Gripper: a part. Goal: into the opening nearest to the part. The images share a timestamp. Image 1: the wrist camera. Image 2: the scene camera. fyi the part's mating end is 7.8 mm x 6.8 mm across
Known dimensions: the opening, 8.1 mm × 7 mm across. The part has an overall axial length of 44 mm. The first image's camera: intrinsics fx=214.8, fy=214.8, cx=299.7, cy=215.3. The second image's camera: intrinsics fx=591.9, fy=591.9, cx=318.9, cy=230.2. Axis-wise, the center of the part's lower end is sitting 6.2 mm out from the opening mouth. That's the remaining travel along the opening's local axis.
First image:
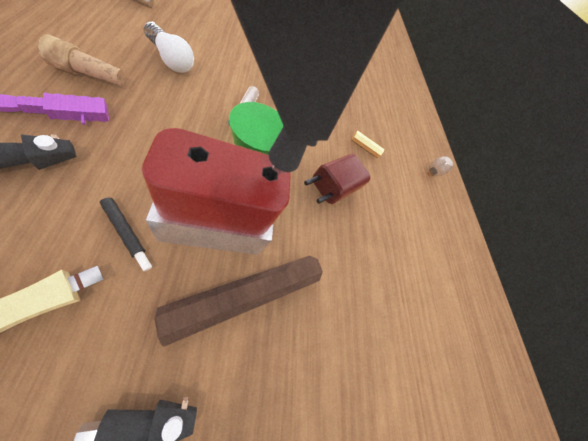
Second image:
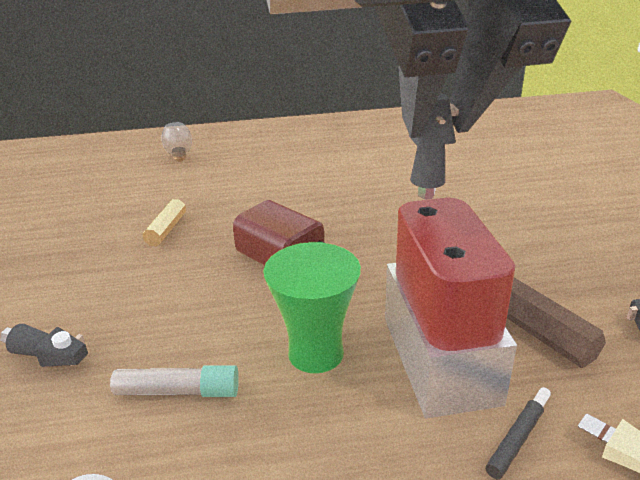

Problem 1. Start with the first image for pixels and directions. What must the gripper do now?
Twist the part 2.2° clockwise, as seen from its back end. Shift the part 2.7 mm to the left and 0.9 mm nearer to the camera. Then guide it straight in.
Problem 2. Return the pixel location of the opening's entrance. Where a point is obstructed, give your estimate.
(270, 173)
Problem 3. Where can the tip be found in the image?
(279, 167)
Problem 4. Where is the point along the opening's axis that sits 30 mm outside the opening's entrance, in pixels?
(292, 127)
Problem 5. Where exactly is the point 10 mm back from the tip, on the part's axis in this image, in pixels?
(286, 154)
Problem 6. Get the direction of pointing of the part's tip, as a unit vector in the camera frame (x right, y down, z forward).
[-0.36, 0.39, 0.84]
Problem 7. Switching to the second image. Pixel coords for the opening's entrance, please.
(427, 211)
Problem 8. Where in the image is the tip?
(426, 195)
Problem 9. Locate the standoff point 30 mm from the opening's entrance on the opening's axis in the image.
(432, 146)
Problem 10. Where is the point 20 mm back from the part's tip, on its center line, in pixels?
(430, 152)
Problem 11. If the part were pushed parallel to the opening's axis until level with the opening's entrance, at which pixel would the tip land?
(425, 208)
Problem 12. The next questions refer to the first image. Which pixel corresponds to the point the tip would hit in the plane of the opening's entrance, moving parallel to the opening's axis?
(275, 175)
